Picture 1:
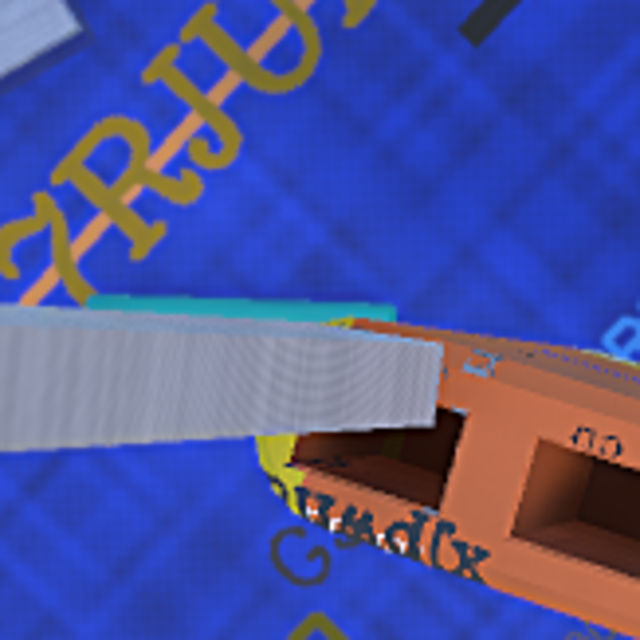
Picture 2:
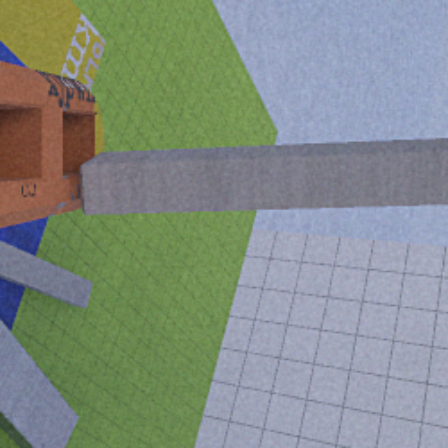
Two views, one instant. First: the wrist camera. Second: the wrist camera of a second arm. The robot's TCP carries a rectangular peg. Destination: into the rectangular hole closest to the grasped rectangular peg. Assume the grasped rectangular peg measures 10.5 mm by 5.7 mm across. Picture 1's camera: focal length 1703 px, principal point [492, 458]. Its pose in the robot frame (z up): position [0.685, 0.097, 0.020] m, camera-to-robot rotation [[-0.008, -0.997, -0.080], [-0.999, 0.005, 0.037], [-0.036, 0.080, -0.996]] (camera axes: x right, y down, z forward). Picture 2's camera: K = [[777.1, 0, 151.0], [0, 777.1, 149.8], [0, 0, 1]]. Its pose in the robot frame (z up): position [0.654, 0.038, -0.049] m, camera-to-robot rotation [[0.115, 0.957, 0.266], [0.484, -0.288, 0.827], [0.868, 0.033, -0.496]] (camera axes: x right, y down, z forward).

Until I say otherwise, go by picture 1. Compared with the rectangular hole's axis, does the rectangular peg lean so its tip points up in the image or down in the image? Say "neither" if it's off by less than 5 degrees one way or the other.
neither
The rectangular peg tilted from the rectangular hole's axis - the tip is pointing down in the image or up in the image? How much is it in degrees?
1 degree up
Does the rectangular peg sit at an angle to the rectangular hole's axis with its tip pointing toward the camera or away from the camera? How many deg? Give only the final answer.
5 degrees toward
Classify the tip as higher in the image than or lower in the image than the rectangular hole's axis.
Higher
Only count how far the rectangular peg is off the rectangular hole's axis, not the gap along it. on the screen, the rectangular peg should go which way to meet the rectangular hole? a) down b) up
a
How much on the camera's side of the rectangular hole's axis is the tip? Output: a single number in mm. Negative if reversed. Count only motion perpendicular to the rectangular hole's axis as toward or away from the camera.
0.3
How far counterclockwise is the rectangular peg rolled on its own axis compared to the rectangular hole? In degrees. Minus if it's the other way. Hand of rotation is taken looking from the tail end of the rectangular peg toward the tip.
8
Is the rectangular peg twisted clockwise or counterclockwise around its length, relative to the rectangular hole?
Counterclockwise
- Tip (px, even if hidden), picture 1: [375, 373]
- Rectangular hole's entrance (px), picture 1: [374, 438]
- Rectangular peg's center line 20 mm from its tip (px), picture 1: [225, 372]
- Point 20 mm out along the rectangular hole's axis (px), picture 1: [253, 443]
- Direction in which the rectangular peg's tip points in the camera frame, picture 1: [0.39, -0.04, 0.92]
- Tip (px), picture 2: [90, 181]
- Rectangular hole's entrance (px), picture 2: [82, 143]
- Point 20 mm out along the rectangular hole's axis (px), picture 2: [251, 144]
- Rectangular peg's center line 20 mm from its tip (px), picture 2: [258, 176]
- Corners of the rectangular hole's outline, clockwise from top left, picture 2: [64, 111], [98, 115], [97, 172], [63, 175]
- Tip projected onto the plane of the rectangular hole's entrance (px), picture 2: [84, 181]
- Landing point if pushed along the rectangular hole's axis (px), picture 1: [378, 373]
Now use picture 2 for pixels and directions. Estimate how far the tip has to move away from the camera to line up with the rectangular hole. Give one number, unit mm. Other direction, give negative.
-1.2
